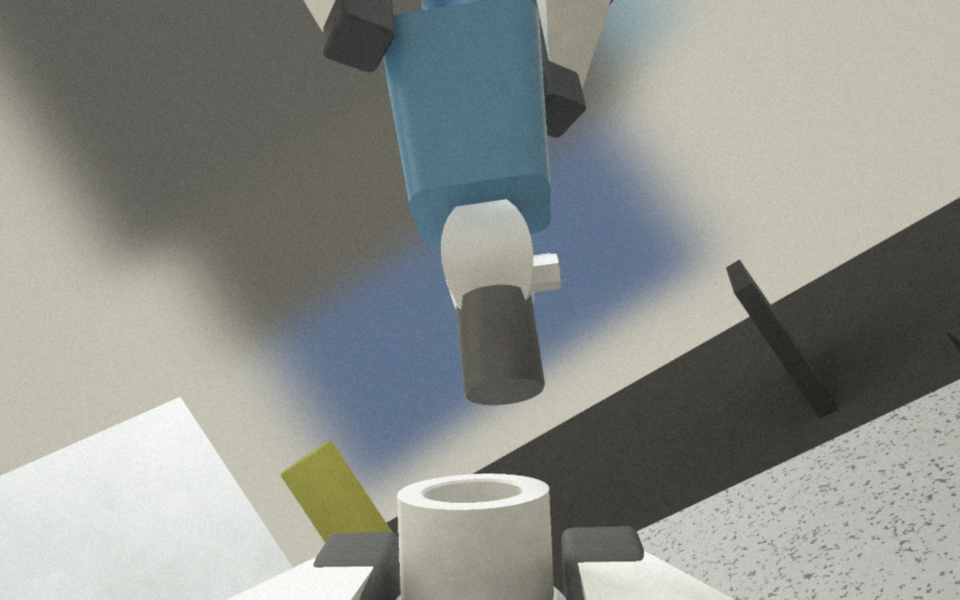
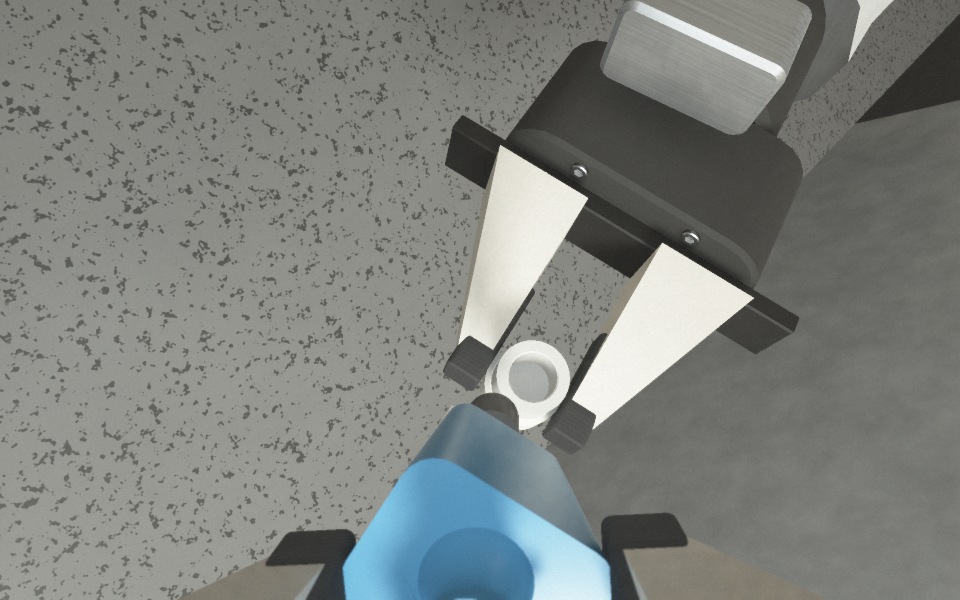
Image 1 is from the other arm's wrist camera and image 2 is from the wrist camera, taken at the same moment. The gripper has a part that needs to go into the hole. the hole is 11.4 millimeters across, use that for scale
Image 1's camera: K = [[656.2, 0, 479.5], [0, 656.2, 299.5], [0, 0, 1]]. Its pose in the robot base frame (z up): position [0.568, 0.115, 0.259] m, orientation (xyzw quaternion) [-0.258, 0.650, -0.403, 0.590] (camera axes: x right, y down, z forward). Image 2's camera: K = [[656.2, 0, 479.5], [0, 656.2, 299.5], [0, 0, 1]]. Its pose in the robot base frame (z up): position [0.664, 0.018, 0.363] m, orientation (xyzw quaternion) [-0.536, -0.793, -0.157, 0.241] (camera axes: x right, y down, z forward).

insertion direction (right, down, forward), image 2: [-0.09, 0.27, 0.96]
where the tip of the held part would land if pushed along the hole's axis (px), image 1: [508, 464]
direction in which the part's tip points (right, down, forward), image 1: [0.10, 0.89, -0.45]
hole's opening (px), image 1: [473, 489]
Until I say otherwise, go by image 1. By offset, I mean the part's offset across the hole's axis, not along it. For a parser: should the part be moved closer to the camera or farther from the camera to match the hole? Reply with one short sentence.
It should be moved closer to the camera.
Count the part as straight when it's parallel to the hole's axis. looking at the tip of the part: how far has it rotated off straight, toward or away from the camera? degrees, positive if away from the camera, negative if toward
-23°
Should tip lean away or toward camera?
away
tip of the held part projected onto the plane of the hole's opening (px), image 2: [487, 421]
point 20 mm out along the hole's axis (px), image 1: [465, 314]
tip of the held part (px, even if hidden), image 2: [492, 417]
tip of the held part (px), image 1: [504, 392]
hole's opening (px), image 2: [533, 376]
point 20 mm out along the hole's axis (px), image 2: [550, 361]
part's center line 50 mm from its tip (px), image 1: [470, 114]
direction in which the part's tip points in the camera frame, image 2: [0.05, -0.12, 0.99]
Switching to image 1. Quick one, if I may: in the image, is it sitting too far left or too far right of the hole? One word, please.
right
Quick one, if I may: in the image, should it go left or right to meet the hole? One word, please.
left
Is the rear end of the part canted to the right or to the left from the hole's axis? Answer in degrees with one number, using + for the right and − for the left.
-4
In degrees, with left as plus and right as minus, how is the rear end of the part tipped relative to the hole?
+4°
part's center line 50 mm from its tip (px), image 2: [481, 526]
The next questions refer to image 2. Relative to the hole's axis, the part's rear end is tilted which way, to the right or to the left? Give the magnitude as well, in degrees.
left, 8°
